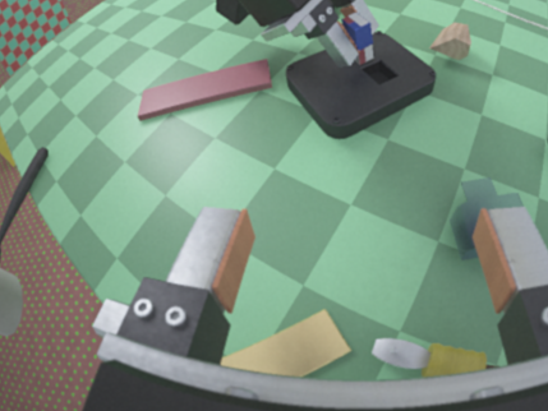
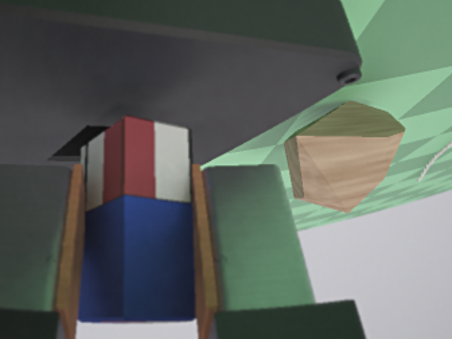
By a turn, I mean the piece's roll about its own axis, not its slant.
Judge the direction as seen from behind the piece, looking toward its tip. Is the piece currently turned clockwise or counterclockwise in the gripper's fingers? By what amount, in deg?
clockwise, 29°
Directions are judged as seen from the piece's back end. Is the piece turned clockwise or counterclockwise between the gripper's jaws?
clockwise
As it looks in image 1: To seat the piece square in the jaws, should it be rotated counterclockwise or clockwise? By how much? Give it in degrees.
counterclockwise, 29°
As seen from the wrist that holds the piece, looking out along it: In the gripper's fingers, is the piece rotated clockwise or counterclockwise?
clockwise
